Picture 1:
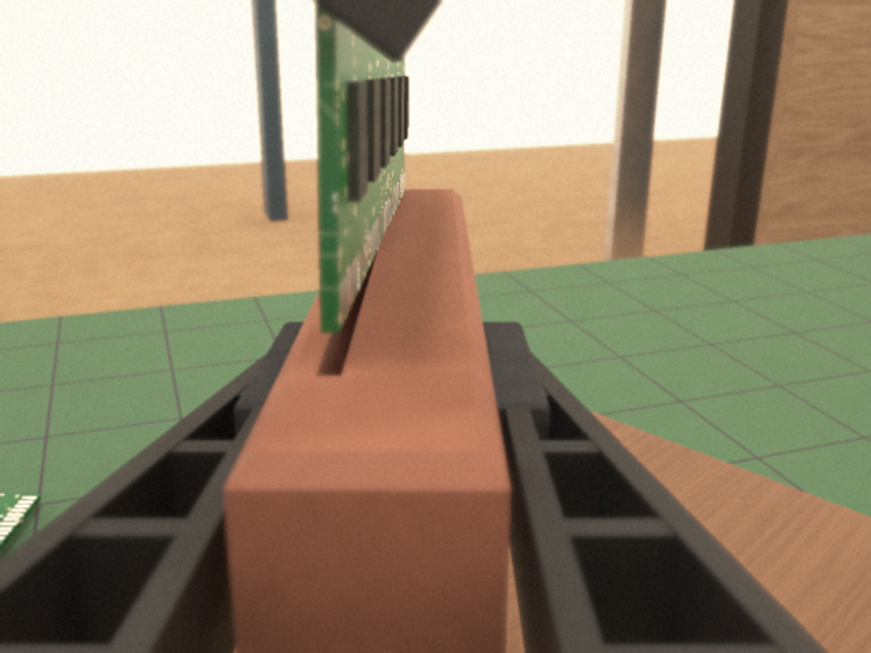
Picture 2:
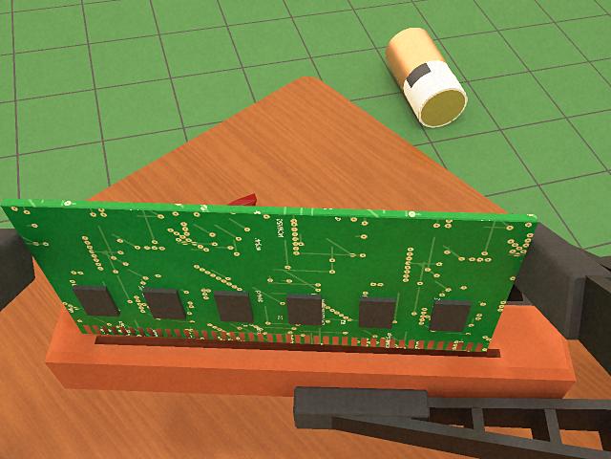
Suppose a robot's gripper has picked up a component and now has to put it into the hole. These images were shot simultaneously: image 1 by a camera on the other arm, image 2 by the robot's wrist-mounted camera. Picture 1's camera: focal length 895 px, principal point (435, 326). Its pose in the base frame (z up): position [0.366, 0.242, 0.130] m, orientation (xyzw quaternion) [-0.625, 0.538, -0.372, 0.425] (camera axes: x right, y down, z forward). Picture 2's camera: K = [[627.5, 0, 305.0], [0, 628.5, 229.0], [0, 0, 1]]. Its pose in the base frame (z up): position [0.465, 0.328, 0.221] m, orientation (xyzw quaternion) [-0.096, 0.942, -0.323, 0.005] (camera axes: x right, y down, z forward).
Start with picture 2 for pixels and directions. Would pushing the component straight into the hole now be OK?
Not yet. Move the component 3.3 mm right and 1.3 mm closer to the camera. Then slide it straight in.

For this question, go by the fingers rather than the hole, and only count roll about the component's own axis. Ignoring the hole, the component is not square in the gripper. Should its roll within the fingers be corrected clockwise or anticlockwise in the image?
Anticlockwise

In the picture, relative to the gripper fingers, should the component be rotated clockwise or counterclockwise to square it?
It should be rotated counterclockwise.
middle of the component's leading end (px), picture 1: (377, 237)
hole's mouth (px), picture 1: (368, 252)
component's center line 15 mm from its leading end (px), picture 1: (377, 119)
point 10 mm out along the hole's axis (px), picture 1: (367, 173)
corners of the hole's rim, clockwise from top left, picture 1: (380, 198), (392, 198), (343, 368), (318, 368)
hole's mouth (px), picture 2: (295, 346)
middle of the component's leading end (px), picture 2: (279, 339)
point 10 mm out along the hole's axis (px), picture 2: (294, 324)
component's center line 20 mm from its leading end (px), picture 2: (272, 289)
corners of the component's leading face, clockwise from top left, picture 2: (93, 327), (474, 345), (475, 352), (91, 334)
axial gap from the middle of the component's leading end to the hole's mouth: 1.2 mm
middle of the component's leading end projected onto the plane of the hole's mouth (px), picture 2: (280, 342)
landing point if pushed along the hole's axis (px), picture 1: (377, 247)

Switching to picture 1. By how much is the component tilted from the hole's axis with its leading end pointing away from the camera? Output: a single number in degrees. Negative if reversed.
-1
